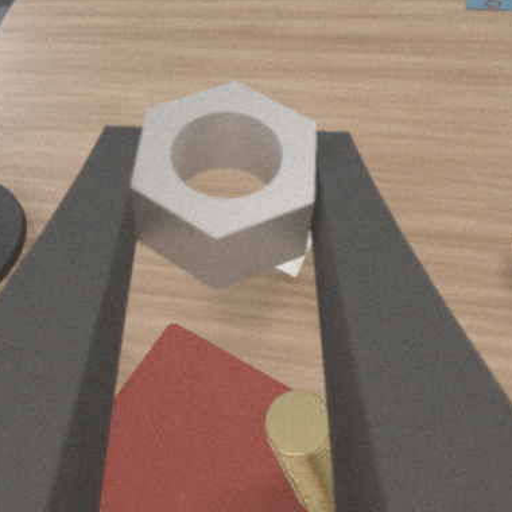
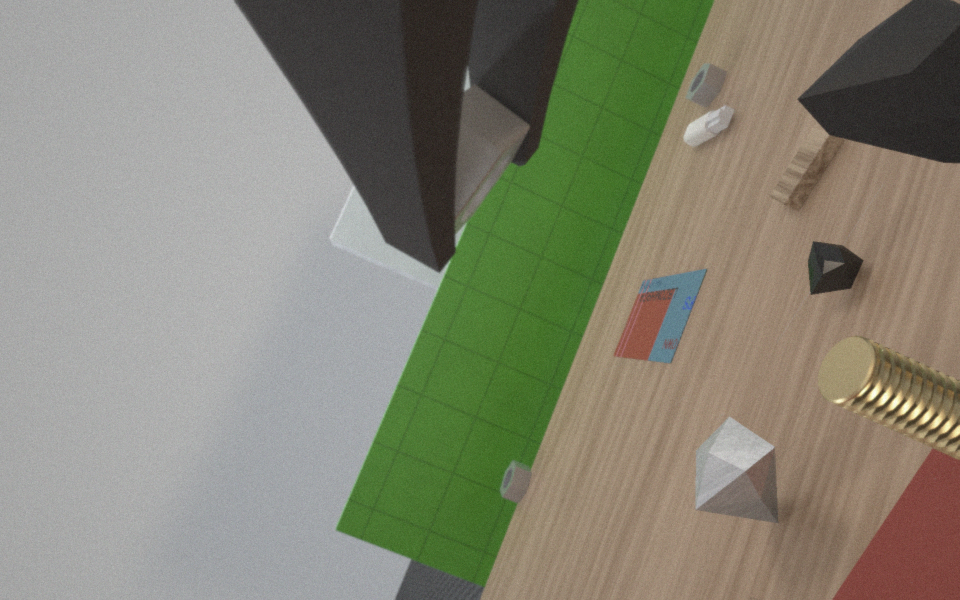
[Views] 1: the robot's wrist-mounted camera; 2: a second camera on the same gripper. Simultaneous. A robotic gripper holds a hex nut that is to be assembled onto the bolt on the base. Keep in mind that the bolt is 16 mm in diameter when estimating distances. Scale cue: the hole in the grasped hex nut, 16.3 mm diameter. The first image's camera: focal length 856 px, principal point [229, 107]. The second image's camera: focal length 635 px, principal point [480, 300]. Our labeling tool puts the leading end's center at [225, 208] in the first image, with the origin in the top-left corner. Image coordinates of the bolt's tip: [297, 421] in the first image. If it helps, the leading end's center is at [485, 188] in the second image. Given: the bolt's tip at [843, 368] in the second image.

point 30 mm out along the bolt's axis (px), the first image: [271, 362]
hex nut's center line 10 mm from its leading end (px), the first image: [226, 168]
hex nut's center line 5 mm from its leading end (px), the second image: [465, 173]
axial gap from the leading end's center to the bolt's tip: 84.7 mm
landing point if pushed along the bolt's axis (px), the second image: [847, 353]
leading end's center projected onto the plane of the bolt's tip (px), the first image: [311, 422]
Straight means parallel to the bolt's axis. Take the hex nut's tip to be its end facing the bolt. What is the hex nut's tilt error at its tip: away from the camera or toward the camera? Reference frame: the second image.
The tip is off by 8° toward the camera.
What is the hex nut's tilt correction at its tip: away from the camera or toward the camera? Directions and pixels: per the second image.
The tip needs 8° away from the camera.
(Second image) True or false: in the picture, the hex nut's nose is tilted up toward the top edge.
False
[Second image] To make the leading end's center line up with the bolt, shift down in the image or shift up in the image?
down
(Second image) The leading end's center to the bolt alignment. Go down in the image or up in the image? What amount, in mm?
down, 3.1 mm
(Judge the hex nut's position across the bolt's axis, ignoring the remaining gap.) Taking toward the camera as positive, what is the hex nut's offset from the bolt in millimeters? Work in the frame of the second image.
-1.3 mm
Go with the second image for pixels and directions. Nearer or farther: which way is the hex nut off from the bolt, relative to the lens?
Farther
